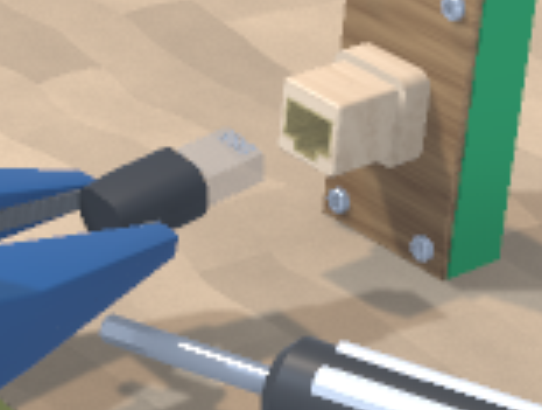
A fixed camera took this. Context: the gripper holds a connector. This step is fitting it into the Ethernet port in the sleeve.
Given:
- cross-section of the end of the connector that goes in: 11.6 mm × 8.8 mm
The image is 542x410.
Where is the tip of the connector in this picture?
[246, 152]
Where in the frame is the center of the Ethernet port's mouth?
[308, 127]
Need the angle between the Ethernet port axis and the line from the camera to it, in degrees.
50 degrees
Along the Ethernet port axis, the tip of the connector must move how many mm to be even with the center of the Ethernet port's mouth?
18 mm
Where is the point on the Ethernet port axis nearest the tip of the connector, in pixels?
[241, 149]
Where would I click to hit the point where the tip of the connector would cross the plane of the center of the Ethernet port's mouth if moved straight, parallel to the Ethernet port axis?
[313, 130]
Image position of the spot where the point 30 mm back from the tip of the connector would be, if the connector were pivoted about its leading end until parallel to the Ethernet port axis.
[127, 192]
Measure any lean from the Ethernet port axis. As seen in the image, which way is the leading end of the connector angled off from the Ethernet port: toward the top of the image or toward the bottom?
top
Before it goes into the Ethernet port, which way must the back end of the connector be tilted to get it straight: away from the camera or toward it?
The back end must be tilted 8° toward the camera.
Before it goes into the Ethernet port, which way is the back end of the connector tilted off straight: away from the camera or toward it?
The back end is tilted 8° away from the camera.
